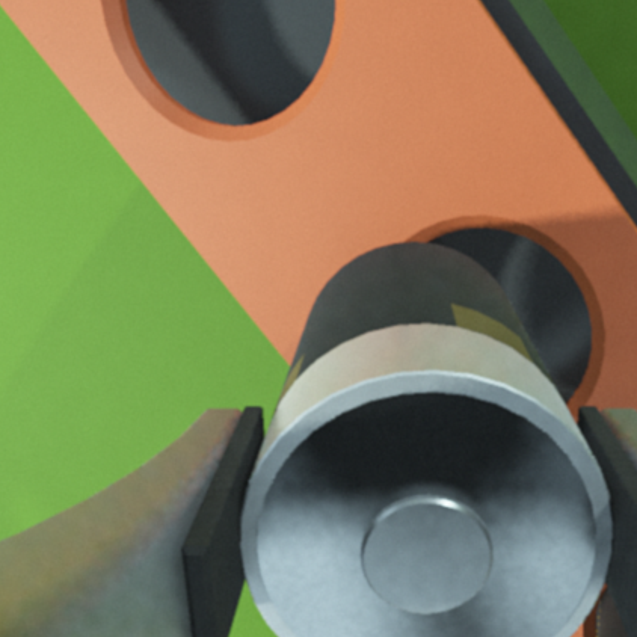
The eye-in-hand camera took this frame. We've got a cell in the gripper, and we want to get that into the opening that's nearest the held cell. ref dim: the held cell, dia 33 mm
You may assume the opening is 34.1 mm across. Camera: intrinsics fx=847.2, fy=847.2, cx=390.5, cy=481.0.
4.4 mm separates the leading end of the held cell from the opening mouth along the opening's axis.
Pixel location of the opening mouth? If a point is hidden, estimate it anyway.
(478, 343)

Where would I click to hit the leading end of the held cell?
(411, 351)

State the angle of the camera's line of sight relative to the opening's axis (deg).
19

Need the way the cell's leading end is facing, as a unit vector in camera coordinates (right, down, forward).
[0.00, -0.43, 0.90]

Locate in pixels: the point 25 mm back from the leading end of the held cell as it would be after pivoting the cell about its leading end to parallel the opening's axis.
(361, 406)

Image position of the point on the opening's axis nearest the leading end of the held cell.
(472, 351)

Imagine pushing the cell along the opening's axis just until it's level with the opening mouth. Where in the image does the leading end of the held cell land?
(418, 343)

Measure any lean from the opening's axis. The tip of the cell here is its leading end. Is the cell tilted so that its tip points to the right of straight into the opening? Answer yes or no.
no

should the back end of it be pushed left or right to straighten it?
left

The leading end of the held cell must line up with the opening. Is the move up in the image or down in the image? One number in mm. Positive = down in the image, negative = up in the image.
-1

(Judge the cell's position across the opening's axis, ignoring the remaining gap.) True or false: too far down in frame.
True
